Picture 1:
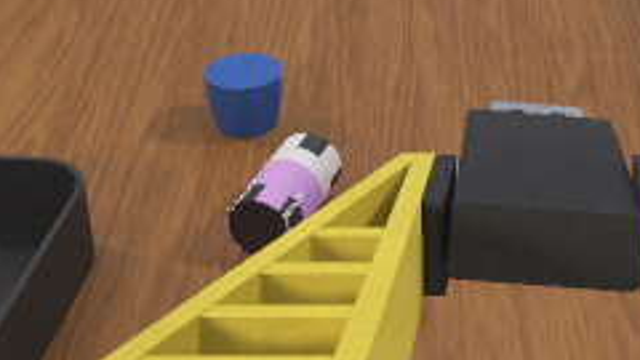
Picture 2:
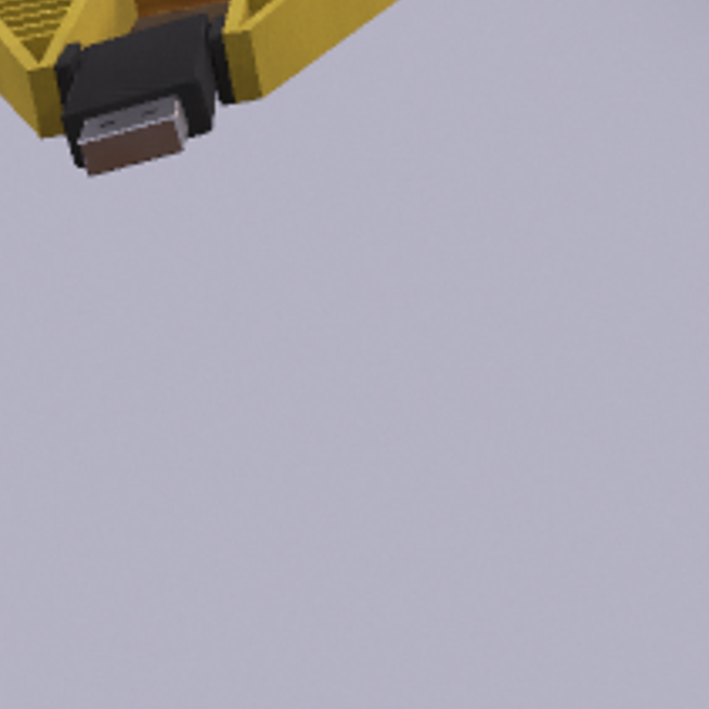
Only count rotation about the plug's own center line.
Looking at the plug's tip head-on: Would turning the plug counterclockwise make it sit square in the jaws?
No

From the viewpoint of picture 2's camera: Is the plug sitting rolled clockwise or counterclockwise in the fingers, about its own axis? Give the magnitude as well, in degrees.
Counterclockwise, 5°
